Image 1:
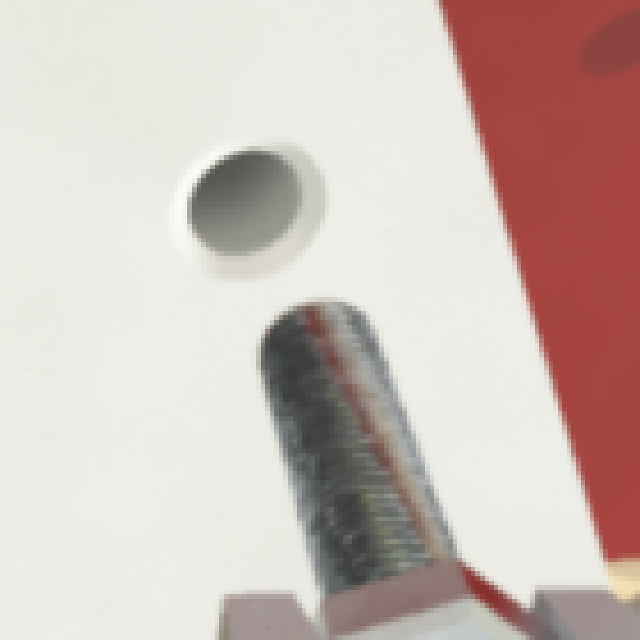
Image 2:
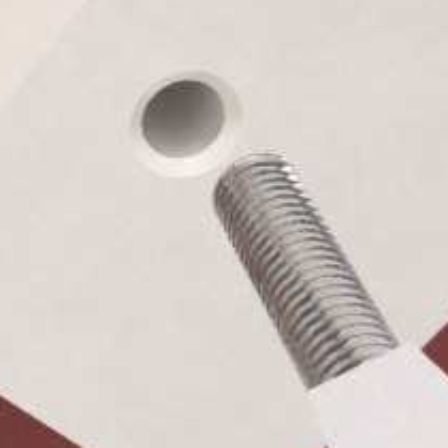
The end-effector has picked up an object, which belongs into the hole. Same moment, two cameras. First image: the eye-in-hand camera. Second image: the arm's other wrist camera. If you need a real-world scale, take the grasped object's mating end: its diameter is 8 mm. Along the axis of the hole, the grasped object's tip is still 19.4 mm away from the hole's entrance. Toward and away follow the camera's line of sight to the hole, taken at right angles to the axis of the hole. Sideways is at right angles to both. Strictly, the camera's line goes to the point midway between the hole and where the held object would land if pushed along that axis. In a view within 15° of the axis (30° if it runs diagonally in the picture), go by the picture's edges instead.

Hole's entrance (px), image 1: (248,210)
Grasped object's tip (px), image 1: (316,350)
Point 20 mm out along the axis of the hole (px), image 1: (324,321)
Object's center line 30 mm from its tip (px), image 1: (383,558)
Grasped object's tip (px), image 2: (253,189)
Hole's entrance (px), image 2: (186,124)
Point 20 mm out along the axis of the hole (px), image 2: (230,204)
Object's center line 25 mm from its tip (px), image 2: (339,343)
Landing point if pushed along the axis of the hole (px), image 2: (208,113)
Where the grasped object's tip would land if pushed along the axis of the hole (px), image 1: (244,241)
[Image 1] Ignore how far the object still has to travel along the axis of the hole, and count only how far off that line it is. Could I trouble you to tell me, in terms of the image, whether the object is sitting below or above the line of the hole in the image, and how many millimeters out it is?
Below, 2 mm
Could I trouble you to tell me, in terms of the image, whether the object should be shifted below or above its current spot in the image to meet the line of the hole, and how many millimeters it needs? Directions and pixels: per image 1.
Above, 2 mm
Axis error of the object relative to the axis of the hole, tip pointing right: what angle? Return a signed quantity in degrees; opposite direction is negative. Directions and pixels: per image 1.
8
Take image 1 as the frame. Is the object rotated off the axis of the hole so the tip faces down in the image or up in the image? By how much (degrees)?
0°
